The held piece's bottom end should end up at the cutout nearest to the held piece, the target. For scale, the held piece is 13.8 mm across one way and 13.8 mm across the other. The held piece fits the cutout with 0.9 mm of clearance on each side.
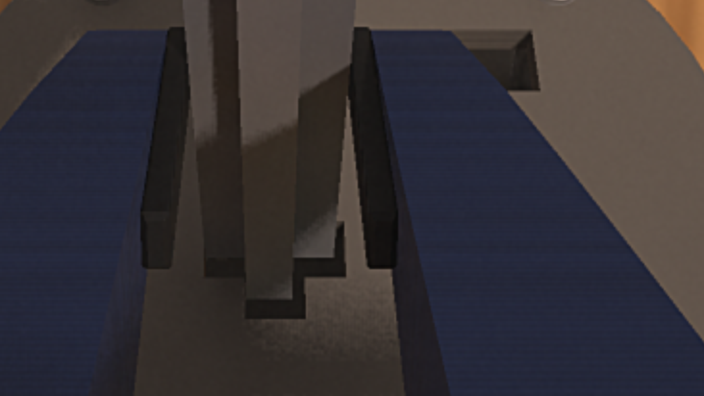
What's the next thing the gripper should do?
It's lined up and straight, so push it straight in.
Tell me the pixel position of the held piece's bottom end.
(269, 237)
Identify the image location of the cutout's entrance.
(274, 249)
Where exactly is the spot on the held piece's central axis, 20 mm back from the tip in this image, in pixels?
(269, 150)
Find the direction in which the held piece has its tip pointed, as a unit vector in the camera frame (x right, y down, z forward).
[0.00, 0.63, 0.77]
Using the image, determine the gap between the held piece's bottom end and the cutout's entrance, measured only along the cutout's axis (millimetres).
3.3
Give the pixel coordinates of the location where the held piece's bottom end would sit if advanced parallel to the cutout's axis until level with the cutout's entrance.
(269, 249)
